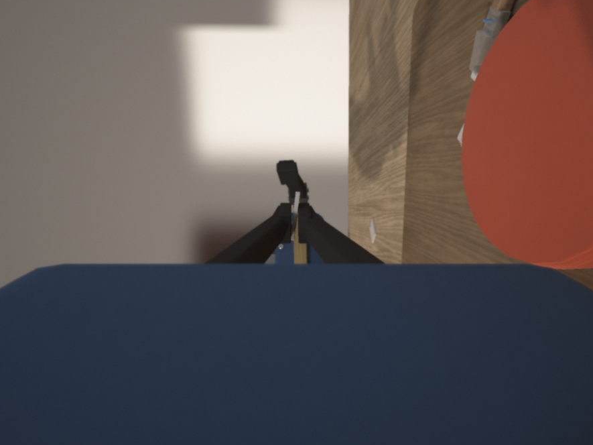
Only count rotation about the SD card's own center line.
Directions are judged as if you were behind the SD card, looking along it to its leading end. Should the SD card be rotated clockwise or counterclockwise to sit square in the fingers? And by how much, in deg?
7° counterclockwise

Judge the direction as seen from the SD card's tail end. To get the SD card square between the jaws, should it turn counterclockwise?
yes

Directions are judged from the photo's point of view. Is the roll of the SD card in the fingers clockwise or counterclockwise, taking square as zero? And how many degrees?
7° clockwise

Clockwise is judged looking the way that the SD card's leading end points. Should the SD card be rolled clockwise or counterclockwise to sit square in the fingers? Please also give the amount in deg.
7° counterclockwise
